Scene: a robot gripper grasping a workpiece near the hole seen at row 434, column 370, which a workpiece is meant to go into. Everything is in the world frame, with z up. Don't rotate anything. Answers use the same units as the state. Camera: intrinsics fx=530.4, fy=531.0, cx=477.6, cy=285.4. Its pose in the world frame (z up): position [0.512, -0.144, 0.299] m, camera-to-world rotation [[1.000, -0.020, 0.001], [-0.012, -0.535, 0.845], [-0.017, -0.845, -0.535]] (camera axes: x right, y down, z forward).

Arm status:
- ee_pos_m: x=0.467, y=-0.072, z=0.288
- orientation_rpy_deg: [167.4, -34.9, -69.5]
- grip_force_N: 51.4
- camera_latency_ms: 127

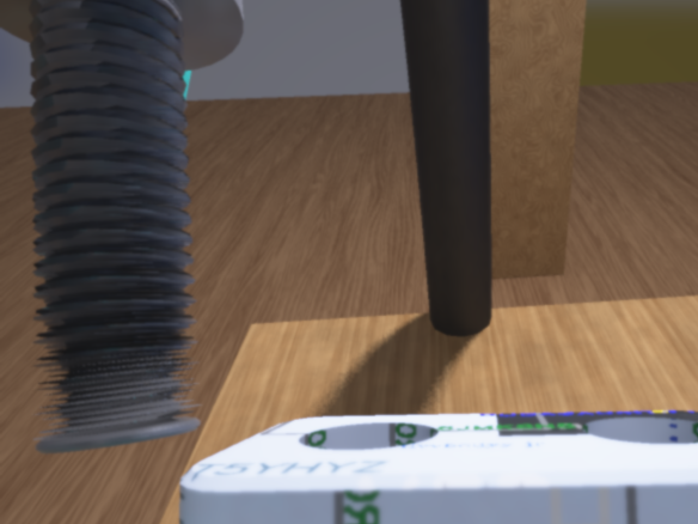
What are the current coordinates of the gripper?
x=0.467, y=-0.072, z=0.288
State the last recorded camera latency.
127 ms
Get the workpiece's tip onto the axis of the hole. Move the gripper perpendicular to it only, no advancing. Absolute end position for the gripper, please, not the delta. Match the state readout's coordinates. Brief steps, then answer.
Now at x=0.467, y=-0.072, z=0.288
Move by x=0.027, y=0.005, z=-0.004
x: 0.467 + 0.027 = 0.494
y: -0.072 + 0.005 = -0.067
z: 0.288 - 0.004 = 0.284
Answer: x=0.494, y=-0.067, z=0.284
